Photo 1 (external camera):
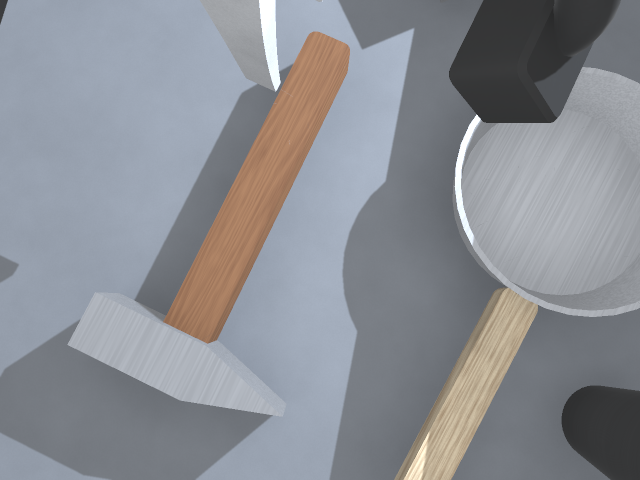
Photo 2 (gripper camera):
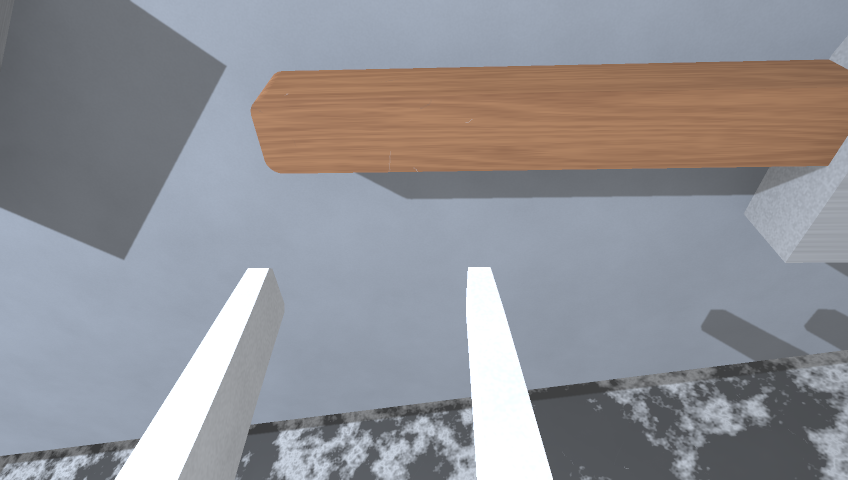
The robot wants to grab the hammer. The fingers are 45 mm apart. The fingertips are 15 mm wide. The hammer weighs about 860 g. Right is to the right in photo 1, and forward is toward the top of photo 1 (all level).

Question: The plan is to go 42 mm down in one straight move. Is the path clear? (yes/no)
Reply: yes
